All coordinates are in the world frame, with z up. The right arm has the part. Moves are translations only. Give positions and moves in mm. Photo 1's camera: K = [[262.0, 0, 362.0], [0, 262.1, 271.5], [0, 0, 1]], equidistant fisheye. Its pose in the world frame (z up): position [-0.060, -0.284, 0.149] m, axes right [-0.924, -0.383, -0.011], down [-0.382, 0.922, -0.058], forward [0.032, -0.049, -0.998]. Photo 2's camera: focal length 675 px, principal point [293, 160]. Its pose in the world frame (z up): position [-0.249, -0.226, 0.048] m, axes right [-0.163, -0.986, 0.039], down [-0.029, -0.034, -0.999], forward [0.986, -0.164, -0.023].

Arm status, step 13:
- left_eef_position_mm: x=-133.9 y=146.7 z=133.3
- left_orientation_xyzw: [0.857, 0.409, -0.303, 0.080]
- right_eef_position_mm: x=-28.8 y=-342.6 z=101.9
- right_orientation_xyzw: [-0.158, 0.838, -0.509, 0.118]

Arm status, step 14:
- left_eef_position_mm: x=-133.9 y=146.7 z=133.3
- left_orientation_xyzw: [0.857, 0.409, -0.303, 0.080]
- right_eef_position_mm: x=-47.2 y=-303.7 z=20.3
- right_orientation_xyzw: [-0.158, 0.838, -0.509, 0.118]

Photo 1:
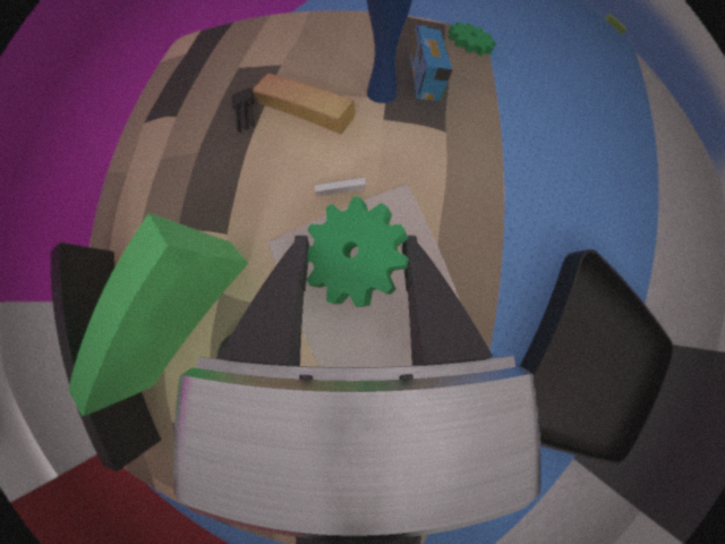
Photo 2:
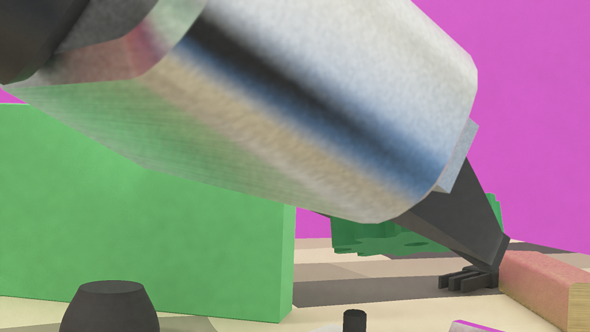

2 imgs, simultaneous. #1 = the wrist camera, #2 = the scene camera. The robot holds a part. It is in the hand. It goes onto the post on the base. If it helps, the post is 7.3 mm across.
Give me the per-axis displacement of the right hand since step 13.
x=-18.4 y=38.9 z=-81.6

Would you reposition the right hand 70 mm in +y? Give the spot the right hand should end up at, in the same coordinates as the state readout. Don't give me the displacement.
x=-47.2 y=-233.7 z=20.3
